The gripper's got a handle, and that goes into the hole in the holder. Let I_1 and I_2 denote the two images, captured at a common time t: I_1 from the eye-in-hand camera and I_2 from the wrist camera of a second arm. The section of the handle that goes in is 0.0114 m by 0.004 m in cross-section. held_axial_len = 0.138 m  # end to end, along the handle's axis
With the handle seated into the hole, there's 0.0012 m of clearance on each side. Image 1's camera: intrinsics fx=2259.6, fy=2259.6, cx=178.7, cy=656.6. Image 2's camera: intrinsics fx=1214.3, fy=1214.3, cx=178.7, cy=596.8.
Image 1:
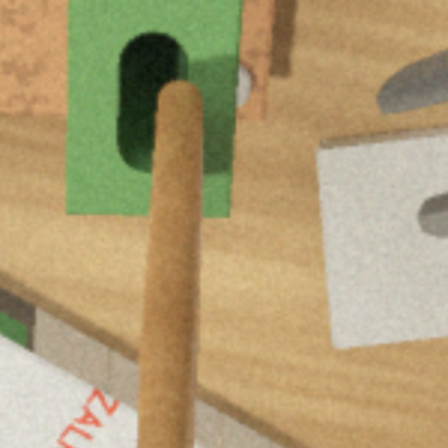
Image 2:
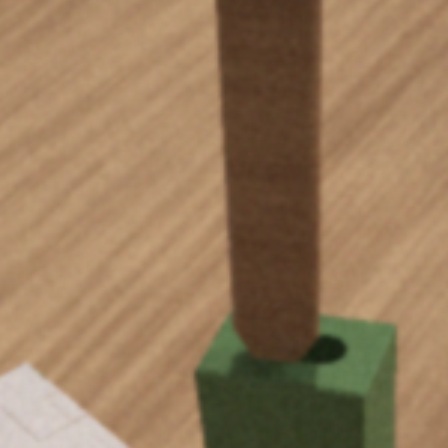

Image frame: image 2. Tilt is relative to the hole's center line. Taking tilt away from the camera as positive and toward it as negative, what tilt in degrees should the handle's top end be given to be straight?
-2°
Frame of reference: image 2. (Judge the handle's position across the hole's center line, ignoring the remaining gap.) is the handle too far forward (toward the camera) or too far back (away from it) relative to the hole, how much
too far forward, 2.0 mm
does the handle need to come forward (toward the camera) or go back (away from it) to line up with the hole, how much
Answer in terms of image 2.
back, 2.0 mm
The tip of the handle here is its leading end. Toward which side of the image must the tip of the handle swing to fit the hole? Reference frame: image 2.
Right
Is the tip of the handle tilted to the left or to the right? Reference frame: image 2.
The tip is tilted to the left.
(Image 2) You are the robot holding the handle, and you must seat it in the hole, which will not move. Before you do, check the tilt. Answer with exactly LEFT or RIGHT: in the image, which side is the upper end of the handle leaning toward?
RIGHT
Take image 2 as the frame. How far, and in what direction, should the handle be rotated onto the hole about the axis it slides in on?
3 degrees clockwise
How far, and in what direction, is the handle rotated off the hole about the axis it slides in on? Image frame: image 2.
3 degrees counterclockwise
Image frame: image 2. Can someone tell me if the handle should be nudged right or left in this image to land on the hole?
It should be nudged right.
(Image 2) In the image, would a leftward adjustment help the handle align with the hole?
No
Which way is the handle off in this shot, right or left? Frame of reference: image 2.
It's off to the left.
